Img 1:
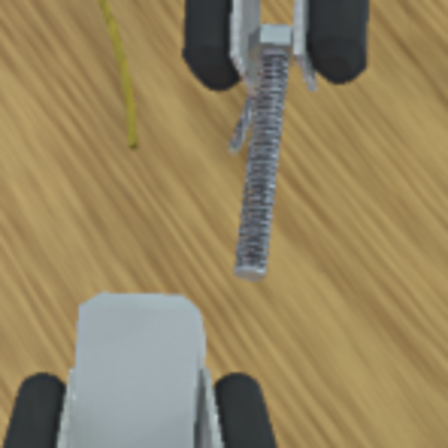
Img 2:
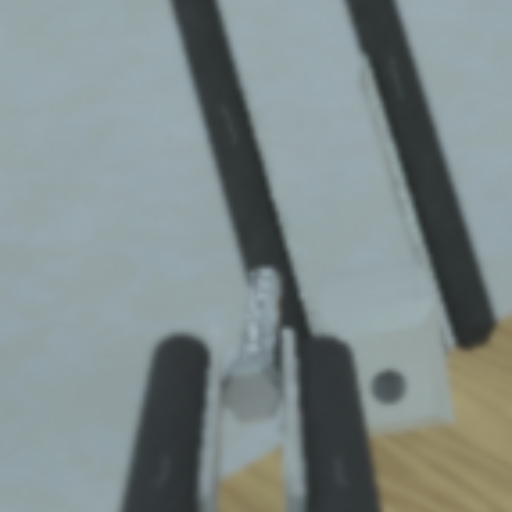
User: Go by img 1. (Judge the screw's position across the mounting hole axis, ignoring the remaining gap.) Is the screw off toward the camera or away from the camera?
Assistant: toward the camera
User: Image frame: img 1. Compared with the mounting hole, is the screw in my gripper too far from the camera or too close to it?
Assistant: It's too close to the camera.
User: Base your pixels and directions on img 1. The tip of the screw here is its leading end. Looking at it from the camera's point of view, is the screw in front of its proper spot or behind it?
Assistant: front
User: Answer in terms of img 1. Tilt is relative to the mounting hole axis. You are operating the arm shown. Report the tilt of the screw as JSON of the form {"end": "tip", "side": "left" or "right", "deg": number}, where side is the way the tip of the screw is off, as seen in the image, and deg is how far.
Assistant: {"end": "tip", "side": "left", "deg": 4}
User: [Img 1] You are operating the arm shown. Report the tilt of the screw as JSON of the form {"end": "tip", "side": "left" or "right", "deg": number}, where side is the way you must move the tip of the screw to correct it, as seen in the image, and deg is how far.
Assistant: {"end": "tip", "side": "right", "deg": 4}
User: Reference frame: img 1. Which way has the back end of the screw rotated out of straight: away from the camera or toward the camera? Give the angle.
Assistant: Away from the camera, 5°
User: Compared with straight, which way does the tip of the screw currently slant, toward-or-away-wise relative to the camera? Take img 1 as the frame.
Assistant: Toward the camera
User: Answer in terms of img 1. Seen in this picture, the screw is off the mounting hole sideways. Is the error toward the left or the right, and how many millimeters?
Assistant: Toward the right, 11.9 mm
